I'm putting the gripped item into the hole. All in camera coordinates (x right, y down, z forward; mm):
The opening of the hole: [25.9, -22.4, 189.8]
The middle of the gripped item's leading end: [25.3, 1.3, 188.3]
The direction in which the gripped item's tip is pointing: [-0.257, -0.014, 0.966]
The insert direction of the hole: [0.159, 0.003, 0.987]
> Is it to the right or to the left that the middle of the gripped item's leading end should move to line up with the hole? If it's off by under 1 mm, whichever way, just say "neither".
neither
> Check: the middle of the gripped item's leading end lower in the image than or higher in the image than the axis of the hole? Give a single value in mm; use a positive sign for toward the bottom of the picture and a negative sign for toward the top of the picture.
23.7
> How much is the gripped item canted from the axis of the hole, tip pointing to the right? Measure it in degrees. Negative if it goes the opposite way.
-24
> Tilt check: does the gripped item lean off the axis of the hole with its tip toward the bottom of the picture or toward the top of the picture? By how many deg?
1° up
